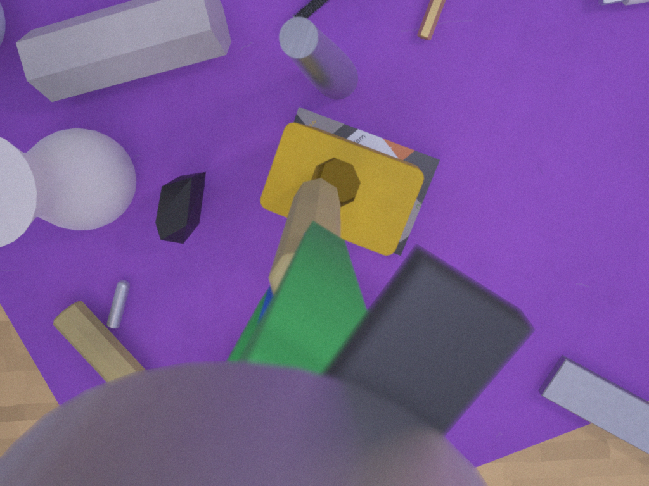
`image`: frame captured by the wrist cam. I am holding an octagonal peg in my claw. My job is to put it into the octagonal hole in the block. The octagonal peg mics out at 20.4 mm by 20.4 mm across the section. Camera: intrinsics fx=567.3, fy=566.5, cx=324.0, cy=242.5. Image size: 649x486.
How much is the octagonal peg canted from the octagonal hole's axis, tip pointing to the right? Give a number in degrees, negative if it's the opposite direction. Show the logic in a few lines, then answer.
Tip at (317, 200)
30 mm back along its center line: (314, 217)
If it were straight, that would be at (306, 207)
The difference has a component of 7.6 px to the right
At about 2.37 px/mm, that's 7.6 / 2.37 = 3.2 mm
Its rear end leans asin(3.2 / 30) = 6° that way, so its tip points to the left
Answer: -6
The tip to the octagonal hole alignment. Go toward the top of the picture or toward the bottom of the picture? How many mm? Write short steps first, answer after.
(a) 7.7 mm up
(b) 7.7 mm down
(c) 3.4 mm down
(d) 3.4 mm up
Tip at (317, 200), octagonal hole at (334, 183)
Gap along the axis ≈ 3.2 mm
Pushed straight in, it lands at (318, 199)
Its miss has a component of 16.4 px toward the bottom of the picture
Scale that way ≈ 2.12 px/mm
Offset = 16.4 / 2.12 = 7.7 mm
Answer: a
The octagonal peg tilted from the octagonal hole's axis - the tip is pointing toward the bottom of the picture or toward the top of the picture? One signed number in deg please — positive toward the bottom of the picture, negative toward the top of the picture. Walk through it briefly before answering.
Tip at (317, 200)
30 mm back along its center line: (314, 217)
If it were straight, that would be at (306, 207)
The difference has a component of 10.7 px toward the bottom of the picture
At about 2.38 px/mm, that's 10.7 / 2.38 = 4.5 mm
Its rear end leans asin(4.5 / 30) = 9° that way, so its tip points toward the top of the picture
Answer: -9
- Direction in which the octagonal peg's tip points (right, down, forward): [0.02, -0.32, 0.95]
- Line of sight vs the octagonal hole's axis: 8°
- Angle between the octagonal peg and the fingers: 0°
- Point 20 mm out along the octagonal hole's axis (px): (329, 186)
